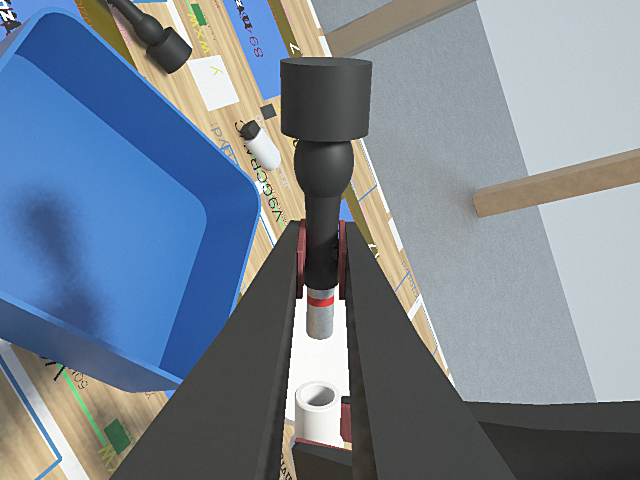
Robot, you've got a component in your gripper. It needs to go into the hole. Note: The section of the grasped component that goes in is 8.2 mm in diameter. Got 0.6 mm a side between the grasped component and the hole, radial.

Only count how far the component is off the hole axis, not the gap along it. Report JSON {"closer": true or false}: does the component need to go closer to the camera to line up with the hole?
{"closer": true}

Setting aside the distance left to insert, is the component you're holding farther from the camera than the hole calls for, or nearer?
Farther
